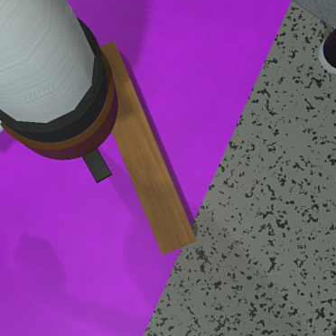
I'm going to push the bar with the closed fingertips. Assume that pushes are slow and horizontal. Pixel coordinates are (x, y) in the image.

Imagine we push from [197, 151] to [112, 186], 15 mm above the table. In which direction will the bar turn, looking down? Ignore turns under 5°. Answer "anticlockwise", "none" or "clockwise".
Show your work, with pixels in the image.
In the image, it goes mostly left.
The center of mass is at [138, 148].
The push's line passes below the center of mass.
Pushing left, below the center of mass, turns it clockwise.
Answer: clockwise
